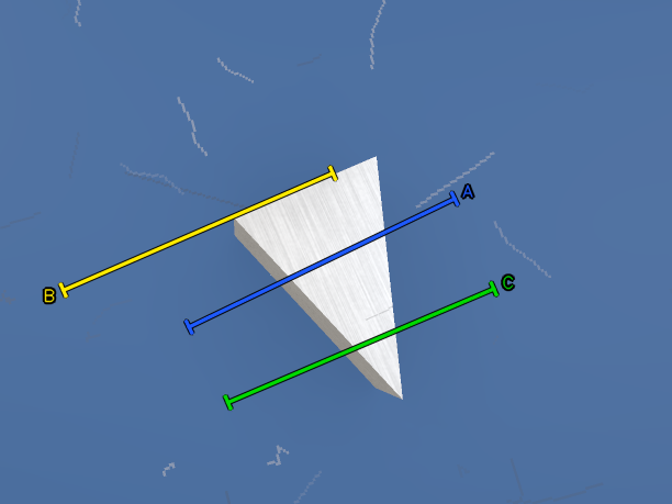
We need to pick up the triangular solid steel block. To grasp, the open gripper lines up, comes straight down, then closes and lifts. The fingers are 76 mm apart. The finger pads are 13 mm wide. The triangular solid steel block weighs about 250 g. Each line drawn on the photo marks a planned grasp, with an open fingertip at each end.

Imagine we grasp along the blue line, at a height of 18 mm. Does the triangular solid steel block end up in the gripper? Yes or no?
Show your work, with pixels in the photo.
Open fingertips: (189, 327) and (454, 198)
Way in: clear.
The fingers overlap it by 14 mm from their tips.
Width at the pads: 28 mm
Once gripped, the pads press on it about 20° from head-on.
Weight: about 250 g
Center of mass: (328, 262), 1 mm horizontally from the middle of where it's gripped
The pads can hold that.
Answer: Yes
